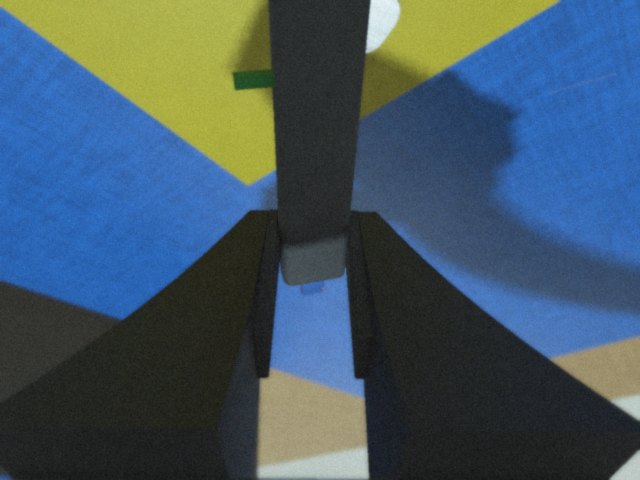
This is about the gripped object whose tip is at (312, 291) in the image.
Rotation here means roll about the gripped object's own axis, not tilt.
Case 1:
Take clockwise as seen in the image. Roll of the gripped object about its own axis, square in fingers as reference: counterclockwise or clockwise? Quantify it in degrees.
14 degrees counterclockwise

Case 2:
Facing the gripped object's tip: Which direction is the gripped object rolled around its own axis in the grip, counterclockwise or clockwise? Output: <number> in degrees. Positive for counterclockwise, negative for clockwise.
-14
